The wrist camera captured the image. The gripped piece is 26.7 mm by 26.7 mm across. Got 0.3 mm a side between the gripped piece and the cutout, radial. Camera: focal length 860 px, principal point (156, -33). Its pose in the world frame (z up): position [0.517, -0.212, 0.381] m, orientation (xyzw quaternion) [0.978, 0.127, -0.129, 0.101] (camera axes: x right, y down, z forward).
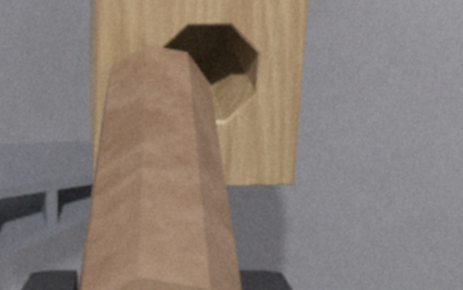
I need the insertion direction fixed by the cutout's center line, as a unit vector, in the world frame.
[-0.38, 0.00, -0.92]
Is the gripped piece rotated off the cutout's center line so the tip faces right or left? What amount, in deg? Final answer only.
5° right
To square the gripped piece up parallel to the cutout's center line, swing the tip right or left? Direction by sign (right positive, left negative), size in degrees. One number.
-5
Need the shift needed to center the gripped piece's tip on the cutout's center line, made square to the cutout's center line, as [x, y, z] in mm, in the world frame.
[11.5, 7.6, -4.7]
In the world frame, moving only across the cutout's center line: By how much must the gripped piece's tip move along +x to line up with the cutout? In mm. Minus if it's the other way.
11.5
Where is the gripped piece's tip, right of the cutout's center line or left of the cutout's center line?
Left
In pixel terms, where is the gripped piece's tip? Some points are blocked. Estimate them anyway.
(157, 94)
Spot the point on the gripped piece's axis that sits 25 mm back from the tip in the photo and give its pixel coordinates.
(157, 137)
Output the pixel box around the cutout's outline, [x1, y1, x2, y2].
[156, 25, 258, 121]
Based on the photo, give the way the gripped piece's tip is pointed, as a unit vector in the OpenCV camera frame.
[0.00, -0.26, 0.96]
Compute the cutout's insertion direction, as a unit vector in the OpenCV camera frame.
[-0.10, -0.26, 0.96]
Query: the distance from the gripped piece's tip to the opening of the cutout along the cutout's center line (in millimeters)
1.5
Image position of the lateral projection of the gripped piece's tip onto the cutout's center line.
(208, 76)
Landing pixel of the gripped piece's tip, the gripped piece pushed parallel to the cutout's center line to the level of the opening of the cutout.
(156, 92)
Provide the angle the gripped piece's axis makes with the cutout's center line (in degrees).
6
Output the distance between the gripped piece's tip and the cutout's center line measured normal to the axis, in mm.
14.6
